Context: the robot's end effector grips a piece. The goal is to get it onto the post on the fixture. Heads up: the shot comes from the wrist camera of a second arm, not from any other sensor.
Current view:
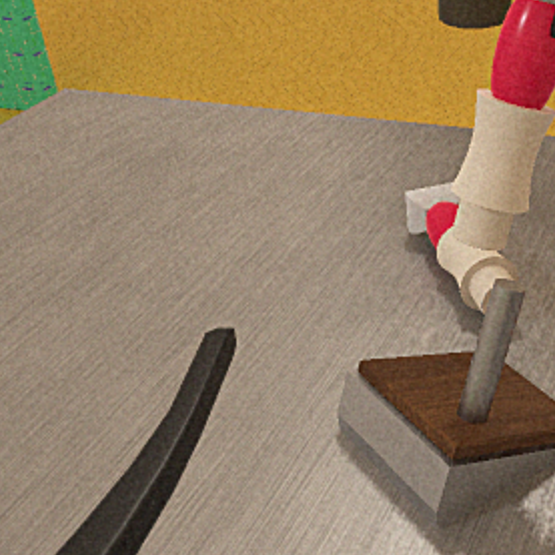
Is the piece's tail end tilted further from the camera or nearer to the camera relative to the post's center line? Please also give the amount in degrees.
0°

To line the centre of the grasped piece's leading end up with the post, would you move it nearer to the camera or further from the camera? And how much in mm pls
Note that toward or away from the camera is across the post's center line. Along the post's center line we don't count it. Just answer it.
12.6 mm nearer

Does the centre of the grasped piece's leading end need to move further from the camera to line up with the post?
no

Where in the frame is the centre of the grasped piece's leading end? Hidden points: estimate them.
[478, 240]

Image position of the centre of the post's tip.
[510, 285]

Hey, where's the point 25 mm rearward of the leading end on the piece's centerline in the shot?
[500, 159]

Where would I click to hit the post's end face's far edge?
[511, 280]

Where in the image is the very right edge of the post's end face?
[526, 289]

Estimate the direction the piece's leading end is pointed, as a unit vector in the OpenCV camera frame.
[-0.26, 0.91, 0.31]

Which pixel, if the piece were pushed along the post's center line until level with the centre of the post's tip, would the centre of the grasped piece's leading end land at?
[472, 260]

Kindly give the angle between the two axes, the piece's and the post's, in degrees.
0
